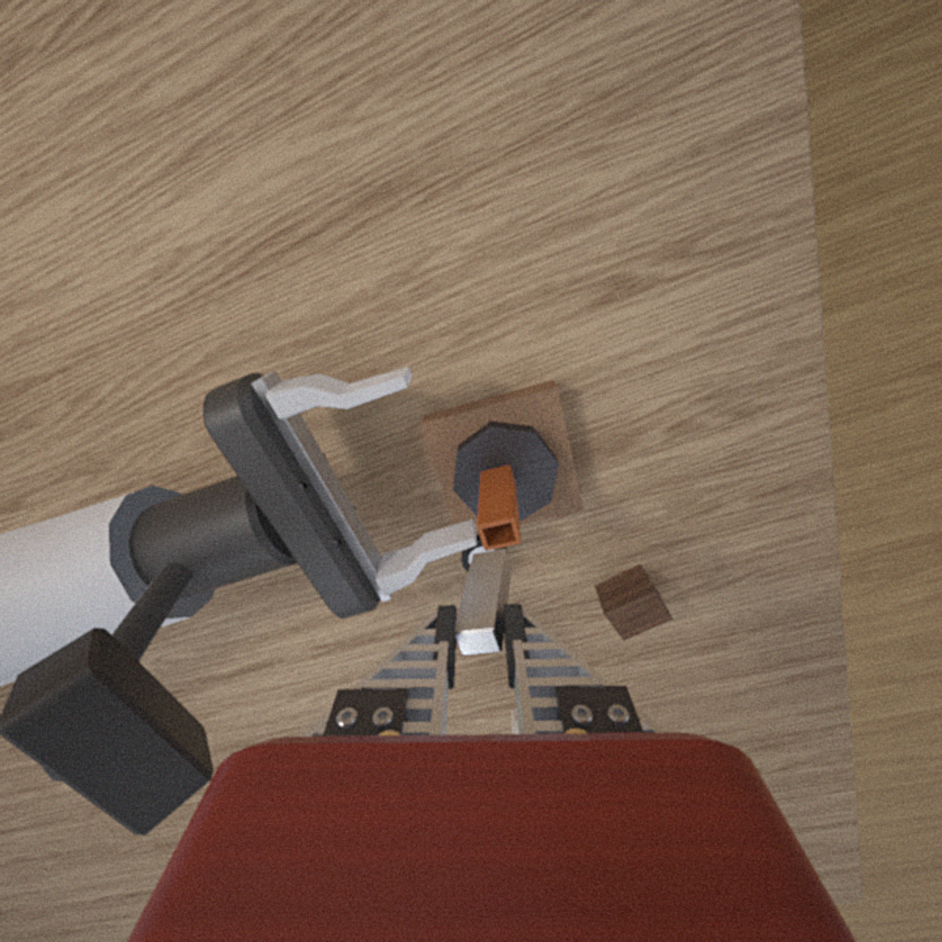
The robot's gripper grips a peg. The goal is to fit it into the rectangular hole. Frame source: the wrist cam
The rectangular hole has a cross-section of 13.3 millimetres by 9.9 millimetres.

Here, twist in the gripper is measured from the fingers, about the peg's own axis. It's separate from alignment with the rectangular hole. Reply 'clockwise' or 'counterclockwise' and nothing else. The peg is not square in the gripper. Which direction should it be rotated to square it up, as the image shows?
clockwise
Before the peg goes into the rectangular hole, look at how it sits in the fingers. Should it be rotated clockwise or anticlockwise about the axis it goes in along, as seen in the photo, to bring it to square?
It should be rotated clockwise.
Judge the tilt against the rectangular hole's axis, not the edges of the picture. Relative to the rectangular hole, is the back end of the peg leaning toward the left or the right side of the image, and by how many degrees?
Toward the left side, 6 degrees
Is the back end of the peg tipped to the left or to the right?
left
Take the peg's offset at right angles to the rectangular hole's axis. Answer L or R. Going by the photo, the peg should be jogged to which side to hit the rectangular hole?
R
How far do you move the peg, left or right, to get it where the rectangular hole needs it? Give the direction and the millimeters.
2.8 mm right
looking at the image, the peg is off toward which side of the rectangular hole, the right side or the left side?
the left side
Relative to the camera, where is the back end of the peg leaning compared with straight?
Away from the camera
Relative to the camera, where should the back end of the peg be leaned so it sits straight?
Toward the camera
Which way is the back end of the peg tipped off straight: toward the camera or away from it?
The back end is tipped away from the camera.
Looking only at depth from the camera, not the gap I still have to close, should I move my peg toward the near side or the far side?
Toward the far side.
